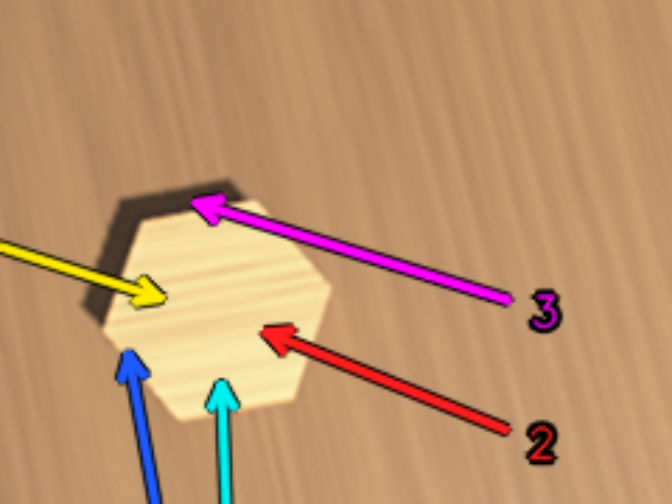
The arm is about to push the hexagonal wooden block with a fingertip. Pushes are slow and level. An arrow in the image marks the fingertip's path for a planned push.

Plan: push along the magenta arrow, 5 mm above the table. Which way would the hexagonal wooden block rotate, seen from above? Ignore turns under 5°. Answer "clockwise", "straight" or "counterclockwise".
counterclockwise
